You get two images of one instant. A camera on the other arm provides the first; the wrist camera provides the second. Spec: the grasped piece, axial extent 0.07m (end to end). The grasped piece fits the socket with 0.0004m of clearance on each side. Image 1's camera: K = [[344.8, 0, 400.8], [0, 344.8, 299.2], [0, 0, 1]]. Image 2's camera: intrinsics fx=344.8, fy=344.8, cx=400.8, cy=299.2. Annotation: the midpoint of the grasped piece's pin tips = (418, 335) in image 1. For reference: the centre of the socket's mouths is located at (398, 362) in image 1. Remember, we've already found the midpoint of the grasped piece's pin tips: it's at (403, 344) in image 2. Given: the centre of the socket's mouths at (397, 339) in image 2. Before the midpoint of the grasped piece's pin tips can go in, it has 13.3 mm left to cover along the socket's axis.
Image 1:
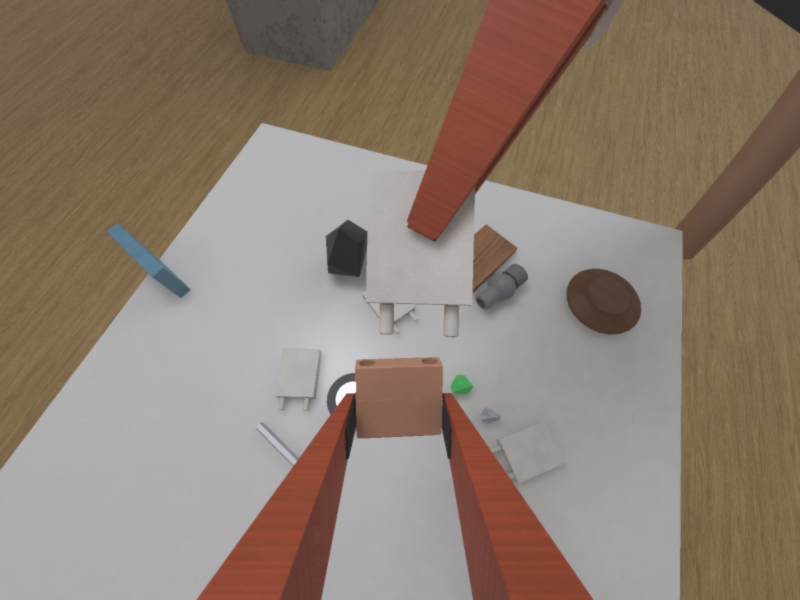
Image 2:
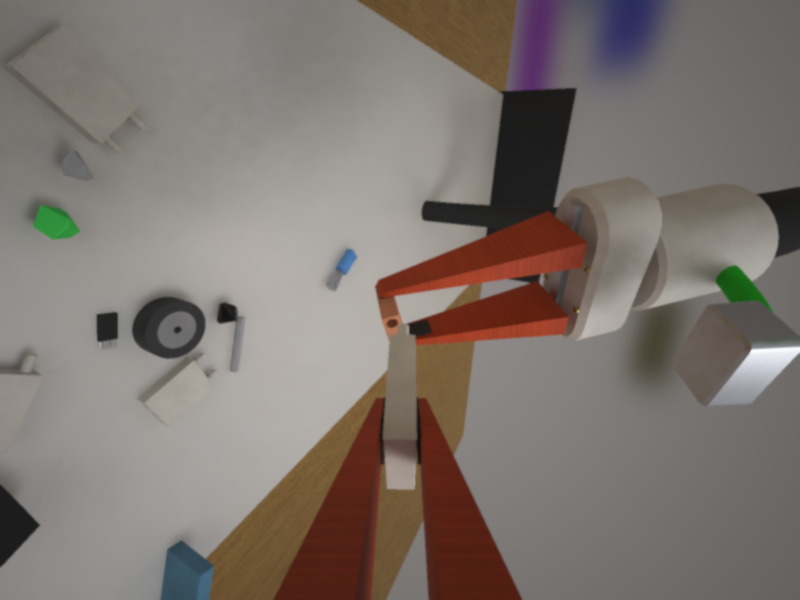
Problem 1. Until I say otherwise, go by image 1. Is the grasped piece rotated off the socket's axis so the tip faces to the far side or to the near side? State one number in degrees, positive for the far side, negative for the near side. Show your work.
If it were straight, the grasped piece would be seen about 72° from end-on
It's seen about 84° from end-on
Its rear end leans 84 - 72 = 12° to the far side, so its tip points to the near side
So: -12
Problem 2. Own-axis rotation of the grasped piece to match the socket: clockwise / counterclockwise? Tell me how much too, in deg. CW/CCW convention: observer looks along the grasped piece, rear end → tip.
Counterclockwise, 12°
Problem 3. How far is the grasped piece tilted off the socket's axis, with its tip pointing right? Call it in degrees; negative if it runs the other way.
-1
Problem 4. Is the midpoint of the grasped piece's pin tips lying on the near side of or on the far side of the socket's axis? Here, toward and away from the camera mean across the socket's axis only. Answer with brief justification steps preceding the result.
Image 1: tip at (418, 335), socket at (398, 362)
Image 2: tip at (403, 344), socket at (397, 339)
Let g be the gap along the axis, d the offset away from image 1's camera, and s the offset to the right in image 1
s ≈ 8.6 mm
In image 1 it looks 11.4 mm out along the axis: 0.93 g + 0.37 d - 0.01 s = 11.4
In image 2 it looks 2.7 mm across the axis (right is positive): -1.0 d + 0.04 s = 2.7
Solving: g = 13.3 mm, d = -2.4 mm
So: Near side
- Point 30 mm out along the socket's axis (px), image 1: (398, 296)
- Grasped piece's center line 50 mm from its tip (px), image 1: (421, 220)
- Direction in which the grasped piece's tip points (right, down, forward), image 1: [-0.03, 1.00, 0.00]
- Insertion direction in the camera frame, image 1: [0.00, 0.98, 0.20]
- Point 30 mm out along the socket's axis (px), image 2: (406, 377)
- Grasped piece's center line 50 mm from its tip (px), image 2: (401, 424)
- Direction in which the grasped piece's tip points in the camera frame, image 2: [0.02, -0.64, 0.77]
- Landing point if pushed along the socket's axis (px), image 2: (399, 328)
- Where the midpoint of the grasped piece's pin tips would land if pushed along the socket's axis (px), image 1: (417, 364)
